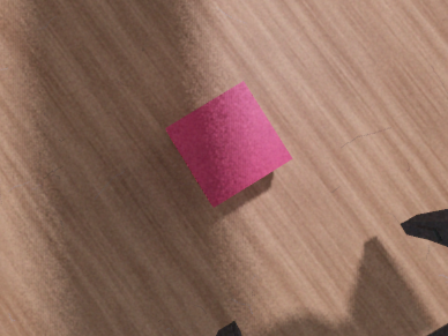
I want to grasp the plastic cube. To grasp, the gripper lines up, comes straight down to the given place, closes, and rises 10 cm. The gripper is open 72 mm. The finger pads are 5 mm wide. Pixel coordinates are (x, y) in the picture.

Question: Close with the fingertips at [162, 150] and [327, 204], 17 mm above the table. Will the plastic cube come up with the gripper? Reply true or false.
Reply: false
